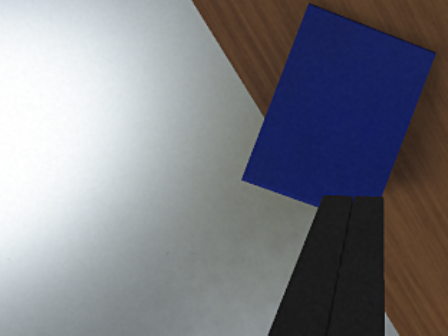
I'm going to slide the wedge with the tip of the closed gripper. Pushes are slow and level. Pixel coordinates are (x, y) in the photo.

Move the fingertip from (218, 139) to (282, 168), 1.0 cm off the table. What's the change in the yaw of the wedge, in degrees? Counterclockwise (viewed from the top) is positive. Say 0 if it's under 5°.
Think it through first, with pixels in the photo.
In the photo, it goes mostly right.
The center of mass is at (333, 131).
The push's line passes below the center of mass.
Pushing right, below the center of mass, turns it counterclockwise.
Answer: 20
